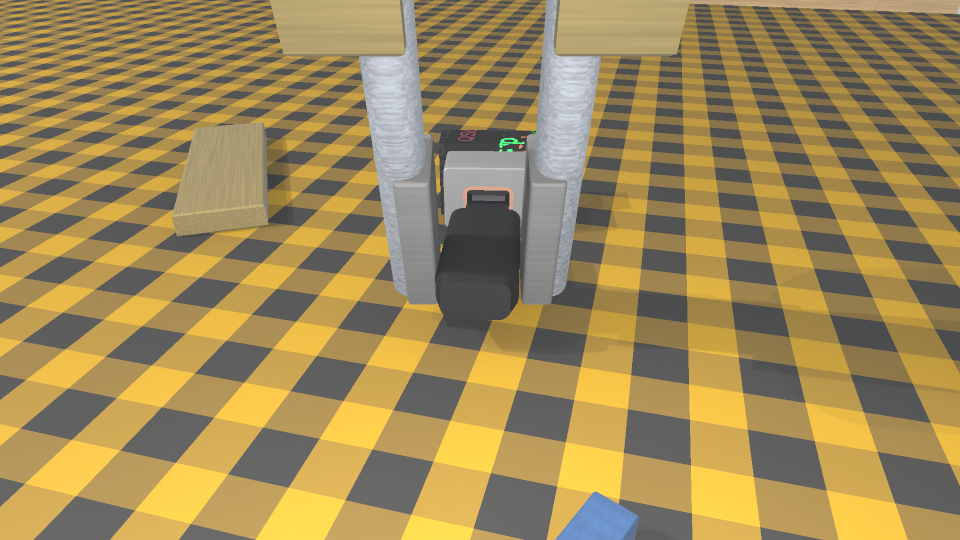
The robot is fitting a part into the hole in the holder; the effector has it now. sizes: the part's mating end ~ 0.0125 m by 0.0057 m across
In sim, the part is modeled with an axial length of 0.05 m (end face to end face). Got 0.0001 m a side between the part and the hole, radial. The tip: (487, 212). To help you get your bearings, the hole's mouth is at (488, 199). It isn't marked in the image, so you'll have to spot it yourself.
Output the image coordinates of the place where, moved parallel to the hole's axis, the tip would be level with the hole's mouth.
(488, 199)

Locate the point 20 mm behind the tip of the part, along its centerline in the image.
(483, 242)

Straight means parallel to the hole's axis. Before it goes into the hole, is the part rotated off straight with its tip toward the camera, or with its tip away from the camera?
It's rotated with its tip away from the camera.

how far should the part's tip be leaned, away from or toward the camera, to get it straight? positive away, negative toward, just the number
-3°

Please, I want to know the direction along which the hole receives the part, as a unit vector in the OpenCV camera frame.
[0.04, -0.52, 0.86]

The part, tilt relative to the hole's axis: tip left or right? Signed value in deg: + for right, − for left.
2

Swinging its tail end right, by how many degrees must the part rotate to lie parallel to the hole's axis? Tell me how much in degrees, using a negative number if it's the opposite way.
2

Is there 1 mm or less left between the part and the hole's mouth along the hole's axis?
no

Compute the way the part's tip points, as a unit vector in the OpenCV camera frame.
[0.06, -0.47, 0.88]

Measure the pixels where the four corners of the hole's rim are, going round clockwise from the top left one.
(466, 189), (509, 190), (509, 208), (467, 208)

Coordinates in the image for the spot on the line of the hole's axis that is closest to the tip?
(487, 212)

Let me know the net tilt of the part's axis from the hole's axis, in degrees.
3
